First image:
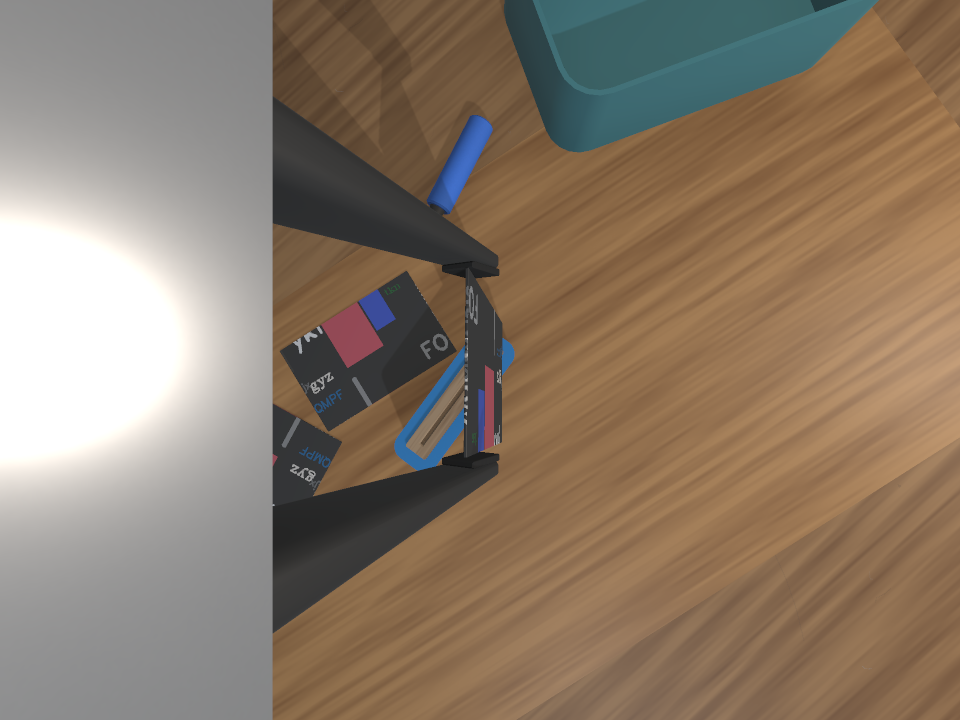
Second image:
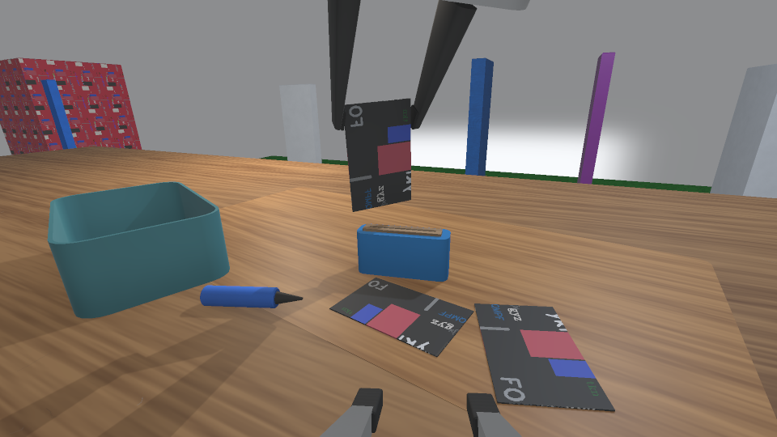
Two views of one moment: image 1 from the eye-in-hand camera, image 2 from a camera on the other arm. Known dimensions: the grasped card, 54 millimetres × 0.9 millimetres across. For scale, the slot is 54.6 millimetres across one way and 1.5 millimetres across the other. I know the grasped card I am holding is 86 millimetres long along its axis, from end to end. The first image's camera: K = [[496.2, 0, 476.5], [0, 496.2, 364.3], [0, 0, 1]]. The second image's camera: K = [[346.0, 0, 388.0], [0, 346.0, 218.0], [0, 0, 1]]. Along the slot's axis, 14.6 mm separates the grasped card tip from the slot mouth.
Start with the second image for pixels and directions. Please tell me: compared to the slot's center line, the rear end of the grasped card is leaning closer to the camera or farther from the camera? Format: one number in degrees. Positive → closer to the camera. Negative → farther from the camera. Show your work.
If it were straight, the grasped card would be seen about 73° from end-on
It's seen about 65° from end-on
Its rear end leans 73 - 65 = 8° closer to the camera, so its tip points farther from the camera
Final answer: +8

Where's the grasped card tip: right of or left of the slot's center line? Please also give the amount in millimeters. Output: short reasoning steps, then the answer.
Tip at (382, 205), slot at (402, 228)
Gap along the axis ≈ 14.6 mm
Pushed straight in, it lands at (383, 221)
Its miss has a component of 19.1 px left
Scale that way ≈ 1.18 px/mm
Offset = 19.1 / 1.18 = 16.2 mm
Final answer: left, 16.2 mm

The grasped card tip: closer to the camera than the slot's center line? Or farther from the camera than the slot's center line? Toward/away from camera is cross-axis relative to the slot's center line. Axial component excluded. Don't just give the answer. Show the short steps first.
Tip at (382, 205), slot at (402, 228)
Gap along the axis ≈ 14.6 mm
Pushed straight in, it lands at (383, 221)
Its miss has a component of 7.1 px farther from the camera
Scale that way ≈ 0.41 px/mm
Offset = 7.1 / 0.41 = 17.3 mm
Final answer: farther

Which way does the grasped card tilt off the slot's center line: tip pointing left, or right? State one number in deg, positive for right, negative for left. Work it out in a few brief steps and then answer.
Tip at (382, 205)
50 mm back along its center line: (380, 148)
If it were straight, that would be at (381, 146)
The difference has a component of 1.1 px left
At about 1.25 px/mm, that's 1.1 / 1.25 = 0.9 mm
Its rear end leans asin(0.9 / 50) = 1° that way, so its tip points right
Final answer: +1

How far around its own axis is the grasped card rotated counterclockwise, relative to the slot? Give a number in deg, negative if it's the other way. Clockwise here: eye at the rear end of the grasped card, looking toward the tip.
+36

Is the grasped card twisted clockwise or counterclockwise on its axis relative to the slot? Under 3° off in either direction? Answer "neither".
counterclockwise
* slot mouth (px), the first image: (454, 398)
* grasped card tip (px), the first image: (501, 381)
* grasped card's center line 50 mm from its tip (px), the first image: (484, 372)
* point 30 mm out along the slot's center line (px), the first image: (448, 401)
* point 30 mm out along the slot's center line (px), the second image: (402, 193)
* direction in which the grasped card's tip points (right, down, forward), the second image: [0.03, 0.89, 0.46]
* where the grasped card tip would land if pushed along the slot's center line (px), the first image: (500, 381)

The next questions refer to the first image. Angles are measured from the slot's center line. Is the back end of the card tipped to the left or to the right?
left

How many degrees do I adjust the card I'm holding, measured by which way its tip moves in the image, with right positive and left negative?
-7°

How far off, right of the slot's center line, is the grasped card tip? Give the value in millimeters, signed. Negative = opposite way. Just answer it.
+22.4

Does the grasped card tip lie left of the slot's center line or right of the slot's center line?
right
